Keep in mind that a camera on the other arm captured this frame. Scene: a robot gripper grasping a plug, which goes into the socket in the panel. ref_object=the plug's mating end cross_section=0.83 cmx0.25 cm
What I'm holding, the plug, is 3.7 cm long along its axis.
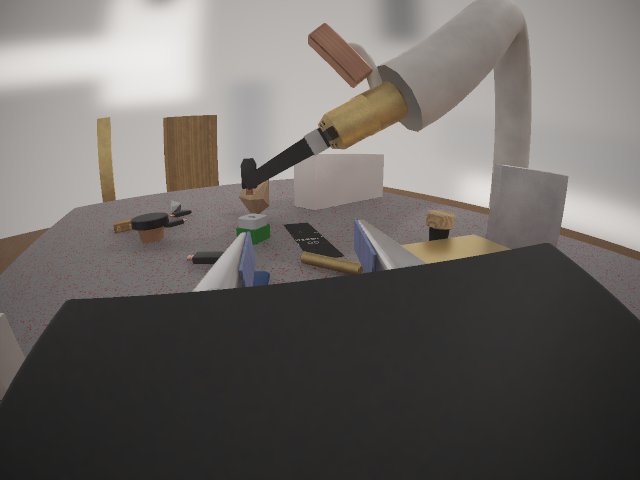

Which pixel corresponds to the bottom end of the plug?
(250, 194)
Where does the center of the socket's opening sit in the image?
(252, 216)
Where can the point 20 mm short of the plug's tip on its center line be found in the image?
(249, 175)
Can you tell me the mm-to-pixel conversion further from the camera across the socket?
0.2
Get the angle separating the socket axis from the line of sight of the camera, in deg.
77
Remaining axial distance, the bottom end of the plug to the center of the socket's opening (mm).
23 mm
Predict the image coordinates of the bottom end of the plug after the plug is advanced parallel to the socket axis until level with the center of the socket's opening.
(251, 216)
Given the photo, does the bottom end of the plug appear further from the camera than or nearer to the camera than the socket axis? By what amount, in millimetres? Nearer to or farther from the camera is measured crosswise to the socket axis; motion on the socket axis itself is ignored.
Can't tell exactly from this view: somewhere between 13 mm nearer and 6 mm further. A closer look or another angle would help.
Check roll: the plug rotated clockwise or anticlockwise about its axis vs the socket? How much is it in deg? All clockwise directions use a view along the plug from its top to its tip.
Unclear from this view: somewhere between 10 deg anticlockwise and 68 deg anticlockwise. A closer look or another angle would help.
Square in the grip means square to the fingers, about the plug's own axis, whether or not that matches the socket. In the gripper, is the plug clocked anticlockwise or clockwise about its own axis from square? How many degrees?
Unclear from this view: probably between 18 deg clockwise and 39 deg anticlockwise. I'd look again from closer, or from another side.
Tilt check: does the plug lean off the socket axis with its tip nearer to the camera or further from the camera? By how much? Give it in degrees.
Can't tell exactly from this view: somewhere between 2 deg nearer and 27 deg further. I'd look again from closer, or from another side.
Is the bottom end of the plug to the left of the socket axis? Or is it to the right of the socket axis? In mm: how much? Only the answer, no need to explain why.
1 mm left
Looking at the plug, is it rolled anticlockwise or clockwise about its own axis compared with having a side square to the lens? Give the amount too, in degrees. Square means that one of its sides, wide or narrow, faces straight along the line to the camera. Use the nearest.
Can't tell exactly from this view: somewhere between 55 deg clockwise and 2 deg anticlockwise. A closer look or another angle would help.
